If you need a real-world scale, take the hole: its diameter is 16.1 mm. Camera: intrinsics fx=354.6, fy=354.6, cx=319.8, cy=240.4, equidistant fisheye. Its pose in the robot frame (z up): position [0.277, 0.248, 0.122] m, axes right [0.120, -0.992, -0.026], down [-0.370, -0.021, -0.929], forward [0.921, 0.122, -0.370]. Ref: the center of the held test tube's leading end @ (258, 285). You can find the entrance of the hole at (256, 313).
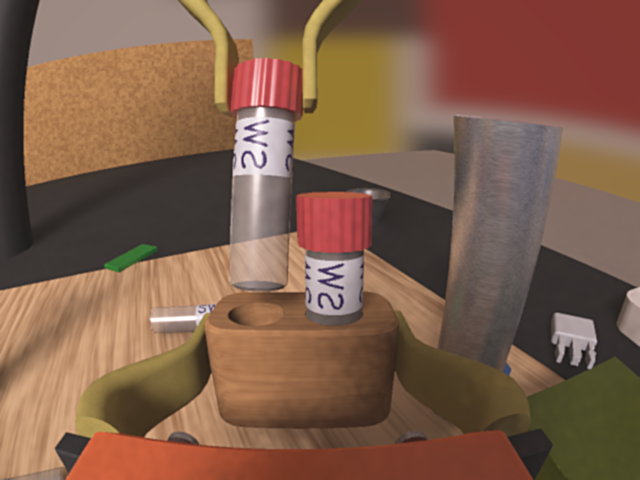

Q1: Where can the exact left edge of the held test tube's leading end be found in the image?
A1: (232, 285)
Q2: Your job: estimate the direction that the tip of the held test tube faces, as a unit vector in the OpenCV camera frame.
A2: [-0.05, 1.00, 0.08]
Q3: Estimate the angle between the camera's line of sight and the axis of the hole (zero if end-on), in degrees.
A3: 66
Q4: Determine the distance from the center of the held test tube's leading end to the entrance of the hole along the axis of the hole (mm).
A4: 8.8
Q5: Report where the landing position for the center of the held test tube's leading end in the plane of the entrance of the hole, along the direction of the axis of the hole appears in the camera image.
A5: (260, 315)
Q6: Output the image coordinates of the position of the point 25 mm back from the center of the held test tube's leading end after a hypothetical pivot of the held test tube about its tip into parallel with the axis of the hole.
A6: (254, 191)
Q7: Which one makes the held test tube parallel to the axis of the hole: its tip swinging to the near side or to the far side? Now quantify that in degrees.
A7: 7° to the far side
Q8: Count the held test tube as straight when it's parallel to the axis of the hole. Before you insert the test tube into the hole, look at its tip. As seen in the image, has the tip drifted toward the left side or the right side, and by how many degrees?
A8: The left side, 4 degrees
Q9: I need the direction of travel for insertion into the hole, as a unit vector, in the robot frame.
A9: [-0.16, 0.00, -0.99]
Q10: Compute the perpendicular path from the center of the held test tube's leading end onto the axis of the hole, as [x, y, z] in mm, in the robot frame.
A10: [1.4, 1.7, -0.2]
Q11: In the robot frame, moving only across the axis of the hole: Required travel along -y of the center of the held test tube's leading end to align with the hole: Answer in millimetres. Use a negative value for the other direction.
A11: -1.7
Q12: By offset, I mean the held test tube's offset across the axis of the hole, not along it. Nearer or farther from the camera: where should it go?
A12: farther
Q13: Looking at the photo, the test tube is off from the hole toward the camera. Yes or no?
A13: Yes
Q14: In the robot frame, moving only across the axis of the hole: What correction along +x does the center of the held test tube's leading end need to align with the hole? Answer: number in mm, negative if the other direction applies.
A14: +1.4
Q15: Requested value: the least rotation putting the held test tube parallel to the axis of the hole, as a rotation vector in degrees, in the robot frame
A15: [-2, -8, 0]
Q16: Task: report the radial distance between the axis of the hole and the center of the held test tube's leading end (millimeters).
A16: 2.2
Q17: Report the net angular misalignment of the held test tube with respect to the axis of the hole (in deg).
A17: 9
